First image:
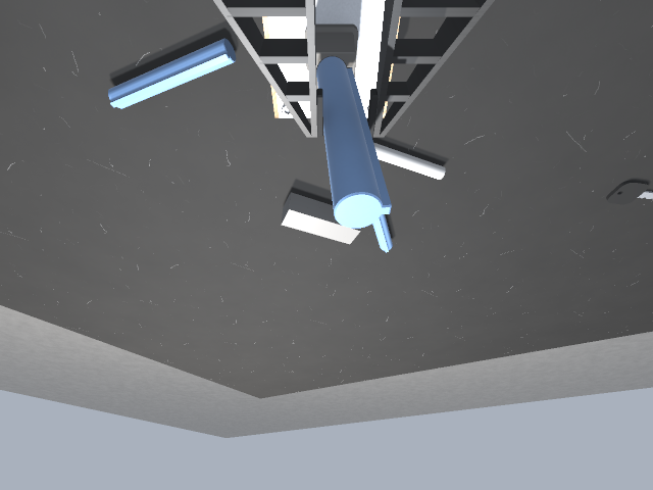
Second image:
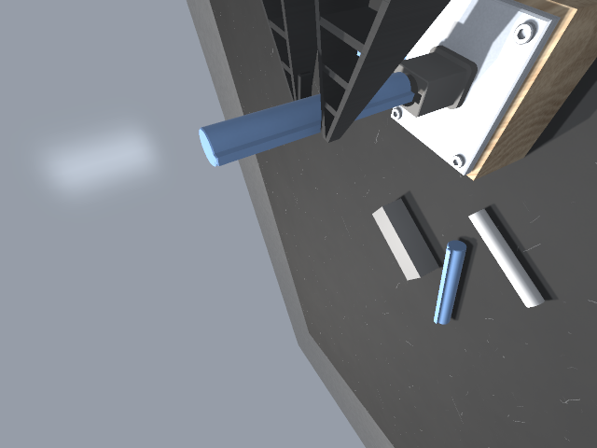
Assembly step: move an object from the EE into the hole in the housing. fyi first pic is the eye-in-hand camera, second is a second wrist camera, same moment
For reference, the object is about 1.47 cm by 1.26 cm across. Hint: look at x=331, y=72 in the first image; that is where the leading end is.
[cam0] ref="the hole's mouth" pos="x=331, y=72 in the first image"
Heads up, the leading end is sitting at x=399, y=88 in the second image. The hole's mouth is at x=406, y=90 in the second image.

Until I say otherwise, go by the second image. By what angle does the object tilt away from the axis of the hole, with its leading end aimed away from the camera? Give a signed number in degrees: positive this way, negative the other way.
5

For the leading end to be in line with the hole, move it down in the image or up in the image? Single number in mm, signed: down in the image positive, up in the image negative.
1.6

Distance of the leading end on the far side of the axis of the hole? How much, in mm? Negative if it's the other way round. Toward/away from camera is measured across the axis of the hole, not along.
-1.0

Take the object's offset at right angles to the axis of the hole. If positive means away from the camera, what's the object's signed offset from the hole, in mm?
-1.0 mm

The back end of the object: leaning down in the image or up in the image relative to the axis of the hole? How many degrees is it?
0 degrees
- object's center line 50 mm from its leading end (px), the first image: x=344, y=138
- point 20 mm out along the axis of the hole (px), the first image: x=332, y=96
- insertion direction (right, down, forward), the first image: [0.00, -0.79, 0.61]
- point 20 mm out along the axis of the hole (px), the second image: x=367, y=102
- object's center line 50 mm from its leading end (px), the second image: x=298, y=119
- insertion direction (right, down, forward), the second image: [0.88, -0.37, 0.29]
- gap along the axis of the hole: 4.1 mm
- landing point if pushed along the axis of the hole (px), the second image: x=407, y=85
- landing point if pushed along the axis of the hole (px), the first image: x=331, y=67
